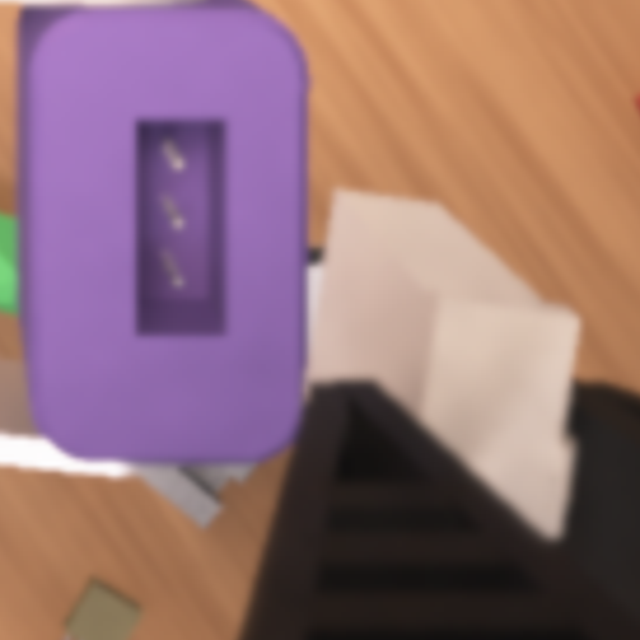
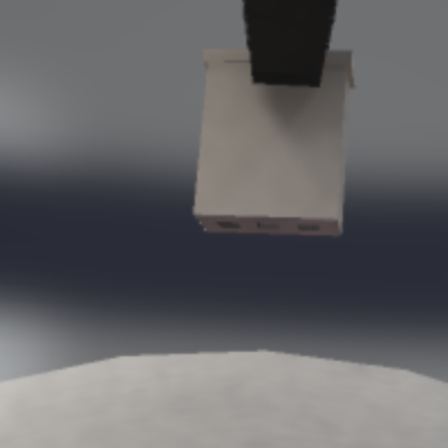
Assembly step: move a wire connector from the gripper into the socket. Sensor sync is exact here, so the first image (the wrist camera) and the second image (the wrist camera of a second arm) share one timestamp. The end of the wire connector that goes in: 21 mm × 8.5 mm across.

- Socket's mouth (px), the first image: [180, 227]
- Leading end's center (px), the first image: [366, 321]
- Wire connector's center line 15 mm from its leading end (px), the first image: [425, 402]
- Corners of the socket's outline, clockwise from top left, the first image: [134, 118], [227, 118], [227, 336], [134, 336]
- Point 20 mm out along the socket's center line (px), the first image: [217, 298]
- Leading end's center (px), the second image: [268, 226]
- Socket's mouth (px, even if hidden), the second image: [260, 395]
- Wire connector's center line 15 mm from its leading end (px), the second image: [276, 131]
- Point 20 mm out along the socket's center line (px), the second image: [268, 247]
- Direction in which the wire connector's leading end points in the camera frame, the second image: [-0.06, 0.98, -0.20]
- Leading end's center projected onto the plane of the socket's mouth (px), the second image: [259, 401]
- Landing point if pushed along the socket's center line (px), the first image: [291, 225]
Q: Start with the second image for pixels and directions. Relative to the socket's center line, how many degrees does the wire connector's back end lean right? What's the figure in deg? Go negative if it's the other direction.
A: 1
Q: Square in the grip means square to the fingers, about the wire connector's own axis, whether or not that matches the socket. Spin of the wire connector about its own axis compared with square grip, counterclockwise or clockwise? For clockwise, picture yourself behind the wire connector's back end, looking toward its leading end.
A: Clockwise
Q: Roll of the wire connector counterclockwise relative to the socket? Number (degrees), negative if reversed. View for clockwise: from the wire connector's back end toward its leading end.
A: -8
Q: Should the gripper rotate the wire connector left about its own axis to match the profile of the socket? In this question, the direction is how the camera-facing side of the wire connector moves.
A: No
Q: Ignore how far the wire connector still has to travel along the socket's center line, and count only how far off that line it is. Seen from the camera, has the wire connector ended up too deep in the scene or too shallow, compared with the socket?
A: Too deep
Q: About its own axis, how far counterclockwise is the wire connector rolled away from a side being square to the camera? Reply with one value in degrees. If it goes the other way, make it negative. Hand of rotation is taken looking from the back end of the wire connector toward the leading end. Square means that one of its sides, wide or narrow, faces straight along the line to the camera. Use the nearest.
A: -10
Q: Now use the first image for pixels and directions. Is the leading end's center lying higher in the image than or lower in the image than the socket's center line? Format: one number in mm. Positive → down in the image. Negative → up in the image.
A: 0
